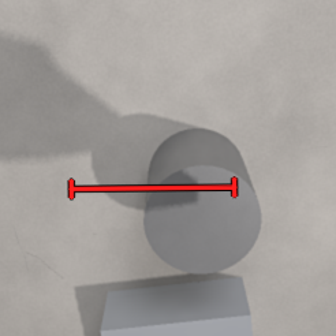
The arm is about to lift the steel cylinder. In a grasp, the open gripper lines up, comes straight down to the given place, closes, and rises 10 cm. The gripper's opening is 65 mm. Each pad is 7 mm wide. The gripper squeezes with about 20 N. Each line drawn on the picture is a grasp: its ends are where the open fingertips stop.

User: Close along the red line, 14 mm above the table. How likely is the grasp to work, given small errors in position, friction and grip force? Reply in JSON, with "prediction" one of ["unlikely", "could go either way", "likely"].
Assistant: {"prediction": "unlikely"}
